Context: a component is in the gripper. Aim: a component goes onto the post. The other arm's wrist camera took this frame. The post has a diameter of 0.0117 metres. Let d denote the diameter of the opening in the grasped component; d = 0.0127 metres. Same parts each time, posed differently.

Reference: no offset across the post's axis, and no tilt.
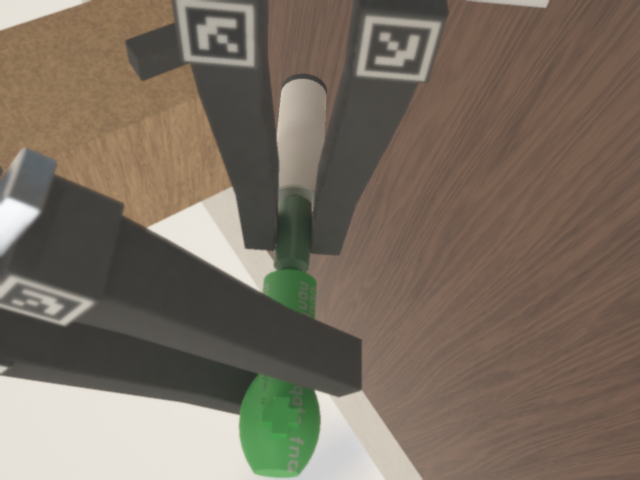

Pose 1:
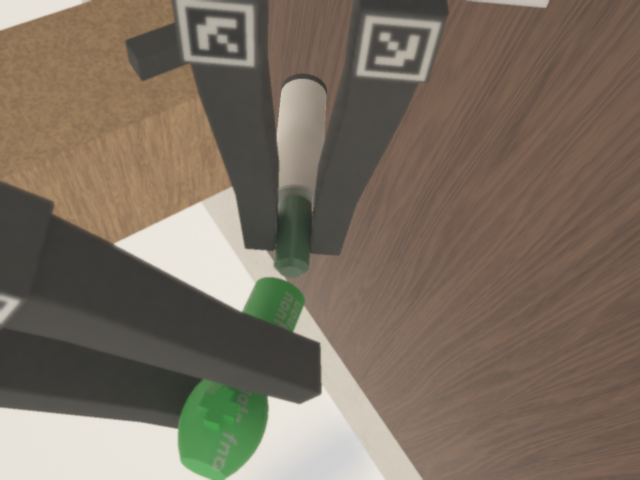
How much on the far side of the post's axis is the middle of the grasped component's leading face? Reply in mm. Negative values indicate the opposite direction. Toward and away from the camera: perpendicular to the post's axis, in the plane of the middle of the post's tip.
1
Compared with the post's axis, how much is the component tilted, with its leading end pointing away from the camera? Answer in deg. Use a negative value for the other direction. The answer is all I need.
8
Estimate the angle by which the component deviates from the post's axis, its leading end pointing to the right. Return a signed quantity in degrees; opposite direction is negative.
16
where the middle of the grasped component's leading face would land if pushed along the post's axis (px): [281, 273]

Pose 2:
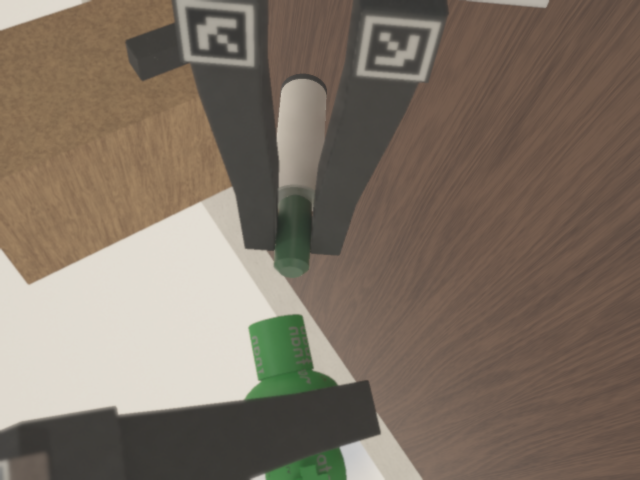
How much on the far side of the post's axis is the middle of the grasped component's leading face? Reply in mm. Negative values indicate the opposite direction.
-2
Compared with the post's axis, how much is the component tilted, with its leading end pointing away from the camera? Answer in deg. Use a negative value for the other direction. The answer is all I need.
-14
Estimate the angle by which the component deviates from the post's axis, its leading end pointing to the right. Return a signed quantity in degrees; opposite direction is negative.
-16
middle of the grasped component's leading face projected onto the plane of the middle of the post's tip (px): [279, 269]

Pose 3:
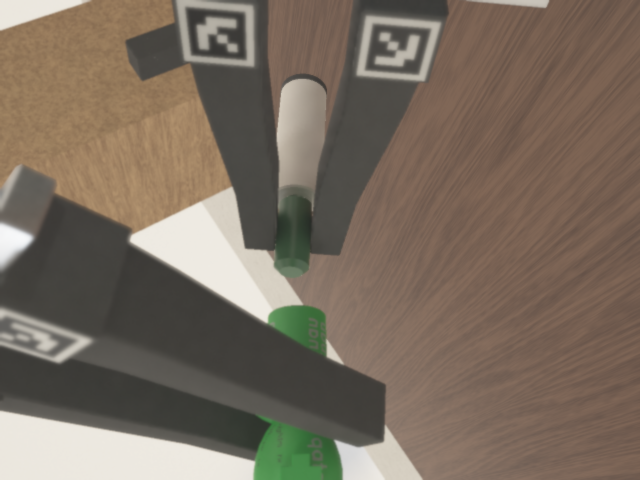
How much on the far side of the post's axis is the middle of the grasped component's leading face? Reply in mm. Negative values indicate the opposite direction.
-9
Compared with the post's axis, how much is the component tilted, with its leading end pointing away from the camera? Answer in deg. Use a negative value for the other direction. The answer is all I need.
-1
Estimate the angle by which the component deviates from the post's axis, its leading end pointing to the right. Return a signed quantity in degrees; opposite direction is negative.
-4
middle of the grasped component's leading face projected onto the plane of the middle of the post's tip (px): [300, 259]

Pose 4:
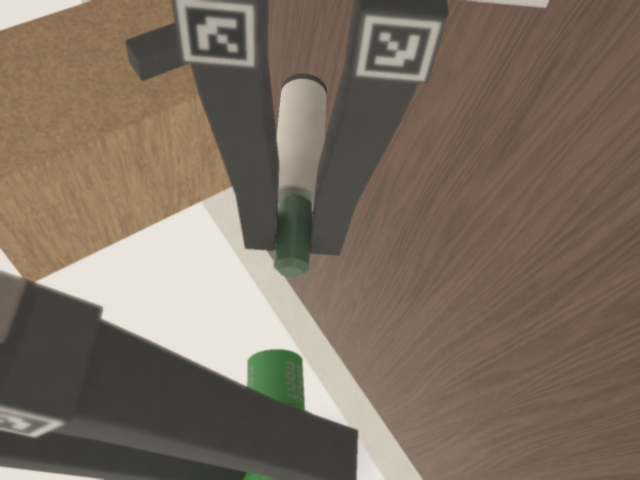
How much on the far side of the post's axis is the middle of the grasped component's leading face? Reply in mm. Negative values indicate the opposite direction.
5
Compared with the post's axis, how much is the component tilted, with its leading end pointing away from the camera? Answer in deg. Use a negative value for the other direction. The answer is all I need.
5
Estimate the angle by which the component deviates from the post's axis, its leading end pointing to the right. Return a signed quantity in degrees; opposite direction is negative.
-5
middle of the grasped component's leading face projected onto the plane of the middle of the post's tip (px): [281, 278]

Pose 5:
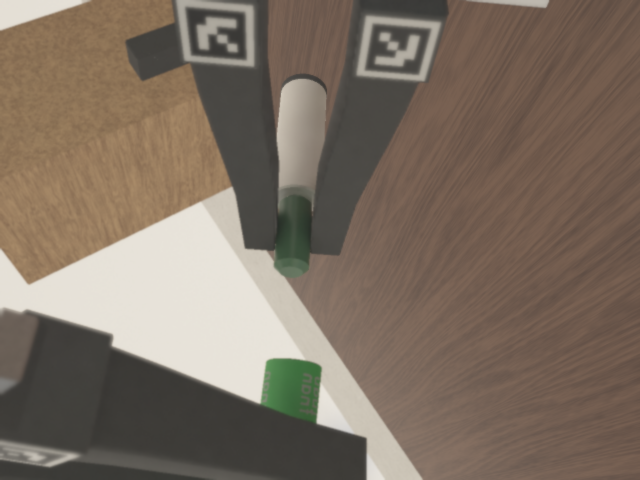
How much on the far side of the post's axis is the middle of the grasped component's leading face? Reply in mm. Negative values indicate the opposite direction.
2
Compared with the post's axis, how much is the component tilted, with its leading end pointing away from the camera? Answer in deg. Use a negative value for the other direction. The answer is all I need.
-8
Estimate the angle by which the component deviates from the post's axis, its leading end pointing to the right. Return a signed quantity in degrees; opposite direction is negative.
3
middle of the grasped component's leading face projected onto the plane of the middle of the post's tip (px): [299, 276]

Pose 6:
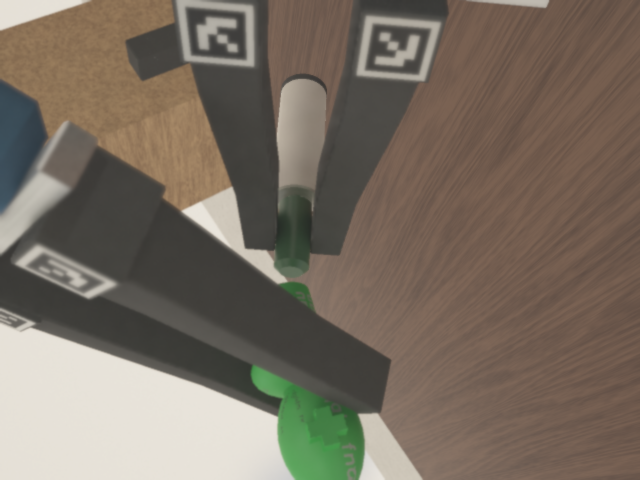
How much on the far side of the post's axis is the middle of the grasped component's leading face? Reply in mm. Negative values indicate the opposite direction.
-3
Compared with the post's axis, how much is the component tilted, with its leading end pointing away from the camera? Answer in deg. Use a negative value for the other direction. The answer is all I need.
4
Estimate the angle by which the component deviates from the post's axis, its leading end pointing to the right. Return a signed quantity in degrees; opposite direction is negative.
-17
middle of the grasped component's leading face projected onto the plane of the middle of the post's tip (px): [284, 267]
